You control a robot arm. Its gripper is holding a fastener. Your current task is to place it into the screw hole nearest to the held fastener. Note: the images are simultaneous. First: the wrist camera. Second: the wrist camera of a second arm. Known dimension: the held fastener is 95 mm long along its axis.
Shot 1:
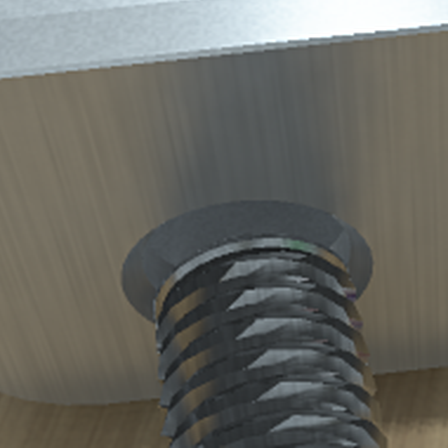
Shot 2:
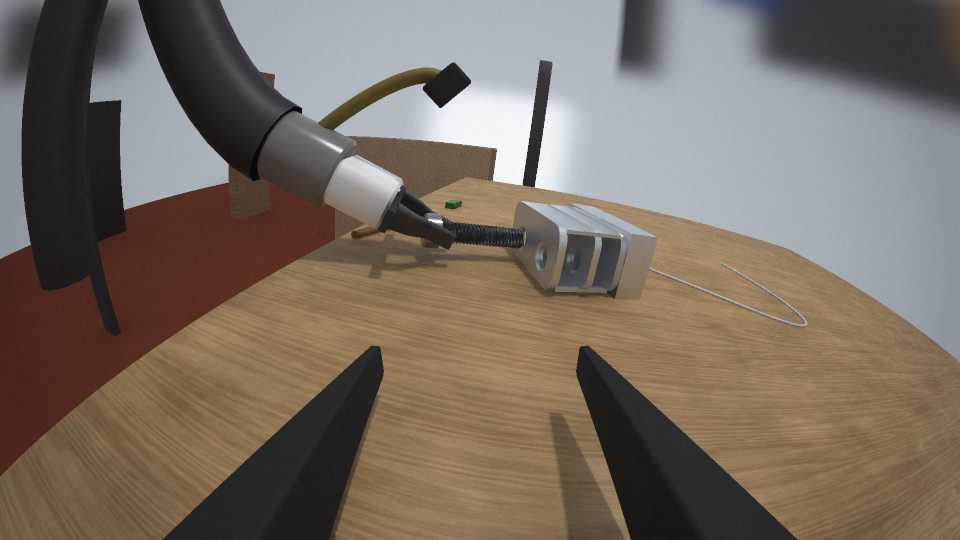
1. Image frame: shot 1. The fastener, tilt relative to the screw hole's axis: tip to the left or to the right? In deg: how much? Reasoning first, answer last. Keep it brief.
Tip at (252, 291)
10 mm back along its center line: (265, 383)
If it were straight, that would be at (258, 386)
The difference has a component of 7.9 px to the right
At about 10.86 px/mm, that's 7.9 / 10.86 = 0.7 mm
Its back end leans asin(0.7 / 10) = 4° that way, so its tip points to the left
Final answer: Left, 4°
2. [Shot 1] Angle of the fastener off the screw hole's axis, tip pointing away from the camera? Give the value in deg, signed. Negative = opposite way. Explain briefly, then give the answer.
If it were straight, the fastener would be seen about 58° from end-on
It's seen about 55° from end-on
Its back end leans 58 - 55 = 3° nearer to the camera, so its tip points further from the camera
Final answer: +3
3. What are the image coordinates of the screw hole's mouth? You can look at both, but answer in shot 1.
(248, 275)
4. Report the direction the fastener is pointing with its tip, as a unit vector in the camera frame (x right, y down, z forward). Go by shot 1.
[-0.15, -0.62, 0.77]
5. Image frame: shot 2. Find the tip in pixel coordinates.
(520, 239)
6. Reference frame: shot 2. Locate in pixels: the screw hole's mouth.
(521, 237)
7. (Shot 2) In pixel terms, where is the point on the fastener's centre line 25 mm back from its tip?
(496, 236)
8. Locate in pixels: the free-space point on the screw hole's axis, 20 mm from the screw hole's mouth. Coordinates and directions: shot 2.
(501, 236)
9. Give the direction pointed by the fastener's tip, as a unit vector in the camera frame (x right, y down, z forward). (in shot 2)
[0.95, 0.06, 0.31]
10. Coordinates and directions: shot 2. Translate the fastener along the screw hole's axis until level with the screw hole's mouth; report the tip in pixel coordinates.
(521, 239)
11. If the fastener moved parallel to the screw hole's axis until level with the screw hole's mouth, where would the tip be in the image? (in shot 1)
(252, 283)
